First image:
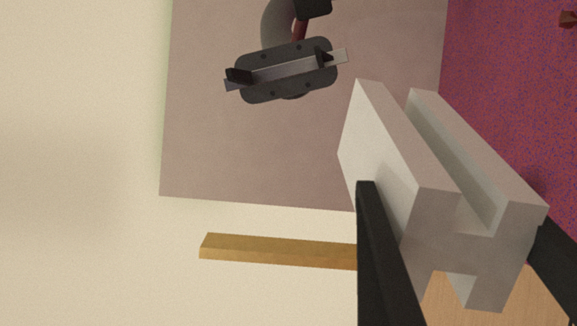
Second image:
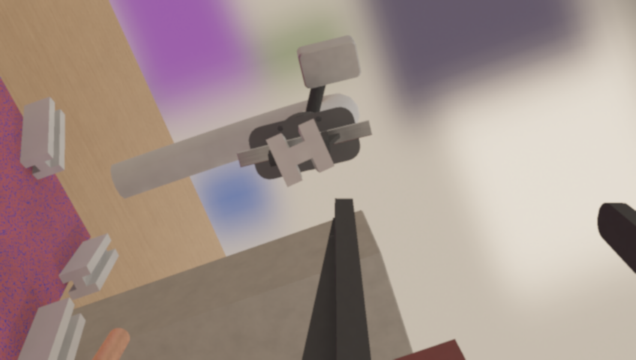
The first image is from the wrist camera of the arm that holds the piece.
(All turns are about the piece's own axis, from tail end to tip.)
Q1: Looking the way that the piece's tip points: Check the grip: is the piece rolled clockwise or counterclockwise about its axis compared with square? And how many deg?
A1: 10.3 degrees clockwise
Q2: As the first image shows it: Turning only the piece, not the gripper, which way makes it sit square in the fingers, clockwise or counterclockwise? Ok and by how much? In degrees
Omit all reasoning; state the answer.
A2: 10.3 degrees counterclockwise
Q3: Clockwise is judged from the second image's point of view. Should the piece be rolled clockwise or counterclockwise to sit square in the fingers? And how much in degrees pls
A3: 10.3 degrees clockwise
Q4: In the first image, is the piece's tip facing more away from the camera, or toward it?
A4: Away
